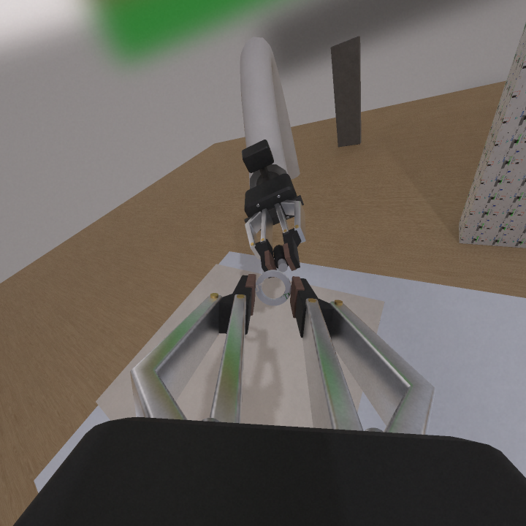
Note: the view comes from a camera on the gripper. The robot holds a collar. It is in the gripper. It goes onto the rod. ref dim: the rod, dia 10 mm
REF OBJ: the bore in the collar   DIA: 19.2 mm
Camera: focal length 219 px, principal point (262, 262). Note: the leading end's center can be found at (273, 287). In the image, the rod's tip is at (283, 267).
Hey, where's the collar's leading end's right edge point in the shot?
(291, 285)
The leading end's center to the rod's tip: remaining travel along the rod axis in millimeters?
Can't tell exactly at this size: about 46 to 71 mm. A closer look would settle it.
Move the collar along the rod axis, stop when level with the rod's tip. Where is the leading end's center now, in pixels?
(272, 265)
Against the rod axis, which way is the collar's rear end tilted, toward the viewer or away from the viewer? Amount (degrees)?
Unclear from this view: somewhere between 13° toward and 19° away. A closer look or another angle would help.
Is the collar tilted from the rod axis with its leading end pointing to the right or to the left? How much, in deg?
Can't tell exactly from this view: probably between 9° left and 23° right. A closer look or another angle would help.
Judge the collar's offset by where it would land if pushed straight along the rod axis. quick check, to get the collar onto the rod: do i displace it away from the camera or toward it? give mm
away from the camera, 4.5 mm
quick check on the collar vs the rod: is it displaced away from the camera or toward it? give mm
toward the camera, 4.5 mm
